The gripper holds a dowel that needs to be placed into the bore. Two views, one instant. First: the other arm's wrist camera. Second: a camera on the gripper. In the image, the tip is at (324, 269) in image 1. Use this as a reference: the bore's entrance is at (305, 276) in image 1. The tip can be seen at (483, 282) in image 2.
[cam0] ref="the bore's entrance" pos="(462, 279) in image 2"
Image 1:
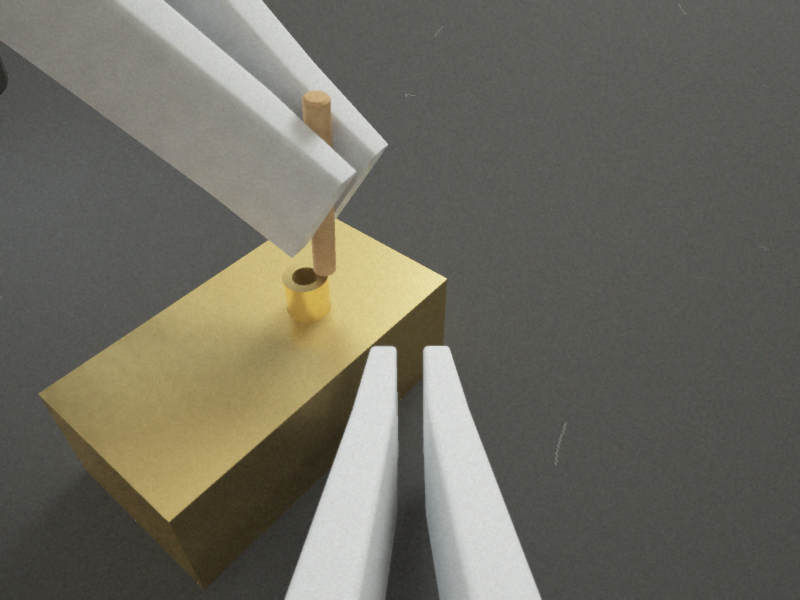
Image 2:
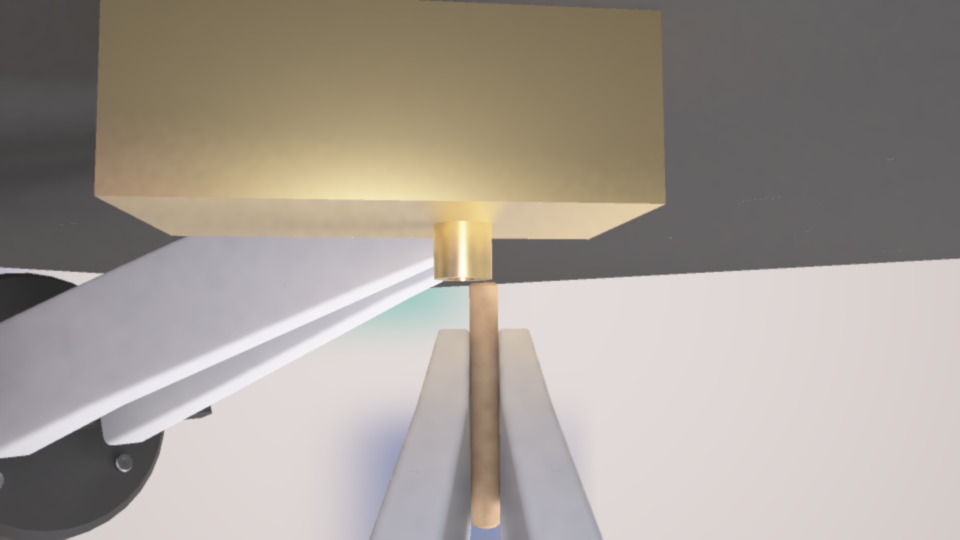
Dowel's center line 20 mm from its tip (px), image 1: (320, 183)
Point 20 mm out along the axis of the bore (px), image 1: (292, 188)
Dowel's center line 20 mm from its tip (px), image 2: (484, 416)
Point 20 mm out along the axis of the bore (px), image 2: (463, 416)
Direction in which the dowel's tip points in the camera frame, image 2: [-0.01, -1.00, 0.02]
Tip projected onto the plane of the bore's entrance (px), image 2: (483, 280)
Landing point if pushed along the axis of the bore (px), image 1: (325, 271)
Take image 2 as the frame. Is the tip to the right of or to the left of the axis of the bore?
Right
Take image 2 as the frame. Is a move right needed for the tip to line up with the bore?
No
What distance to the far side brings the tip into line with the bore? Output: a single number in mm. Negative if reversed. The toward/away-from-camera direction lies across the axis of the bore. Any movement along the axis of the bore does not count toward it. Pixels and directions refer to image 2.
-2
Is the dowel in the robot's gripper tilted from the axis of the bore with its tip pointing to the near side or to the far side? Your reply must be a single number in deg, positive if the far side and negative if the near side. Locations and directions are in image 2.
-3
